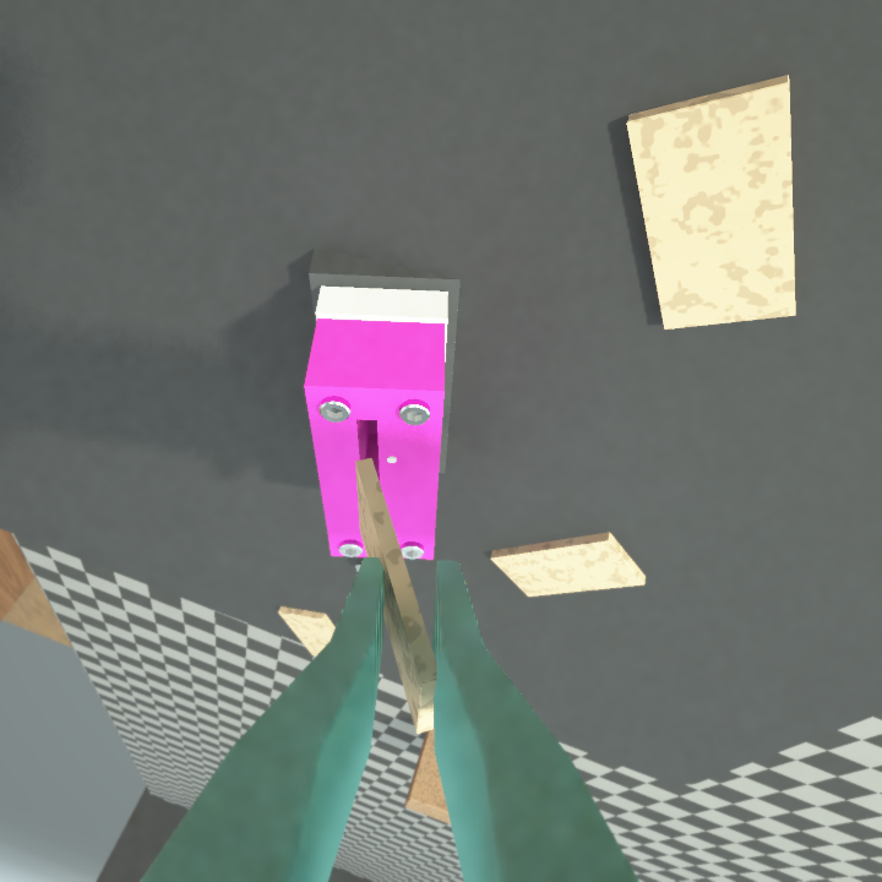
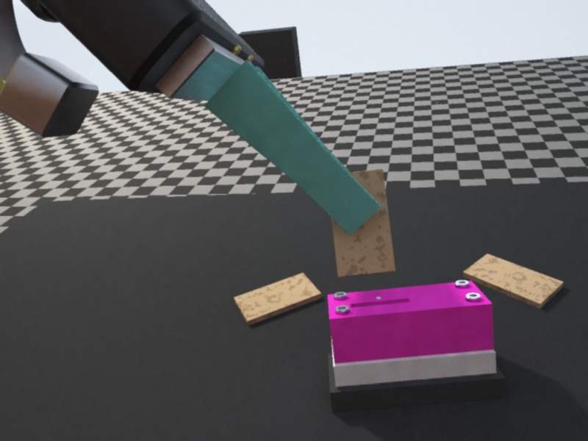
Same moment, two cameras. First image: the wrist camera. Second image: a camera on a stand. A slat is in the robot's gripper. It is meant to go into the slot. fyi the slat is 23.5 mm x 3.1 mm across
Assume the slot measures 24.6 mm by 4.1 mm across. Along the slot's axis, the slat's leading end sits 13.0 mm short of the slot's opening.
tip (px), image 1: (365, 495)
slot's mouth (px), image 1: (369, 457)
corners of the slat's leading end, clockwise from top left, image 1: (355, 460), (371, 457), (374, 526), (359, 530)
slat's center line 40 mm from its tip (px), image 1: (423, 691)
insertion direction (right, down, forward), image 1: [0.01, -0.77, 0.64]
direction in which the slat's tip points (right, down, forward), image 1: [-0.30, -0.74, 0.60]
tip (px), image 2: (366, 274)
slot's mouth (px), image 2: (380, 302)
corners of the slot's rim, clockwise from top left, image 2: (350, 303), (408, 298), (410, 301), (350, 307)
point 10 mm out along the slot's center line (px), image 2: (378, 280)
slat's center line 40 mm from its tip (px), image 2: (355, 178)
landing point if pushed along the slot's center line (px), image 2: (369, 303)
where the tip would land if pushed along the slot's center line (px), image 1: (370, 444)

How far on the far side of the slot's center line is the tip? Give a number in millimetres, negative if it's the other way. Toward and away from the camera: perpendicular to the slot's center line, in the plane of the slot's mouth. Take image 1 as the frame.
-4.5

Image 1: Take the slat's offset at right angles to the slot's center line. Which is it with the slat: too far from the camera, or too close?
Too close to the camera, 4.5 mm.

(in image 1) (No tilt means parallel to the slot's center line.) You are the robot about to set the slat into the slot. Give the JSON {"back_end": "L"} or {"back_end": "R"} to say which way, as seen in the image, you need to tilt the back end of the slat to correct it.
{"back_end": "L"}

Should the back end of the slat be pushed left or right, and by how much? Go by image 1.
Left, 18°

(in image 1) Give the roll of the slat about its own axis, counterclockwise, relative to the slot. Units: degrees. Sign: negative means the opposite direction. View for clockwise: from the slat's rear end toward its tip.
-1

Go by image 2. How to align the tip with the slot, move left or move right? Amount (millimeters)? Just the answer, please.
right, 4.5 mm

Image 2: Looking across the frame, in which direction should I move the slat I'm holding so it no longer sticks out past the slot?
To the right.
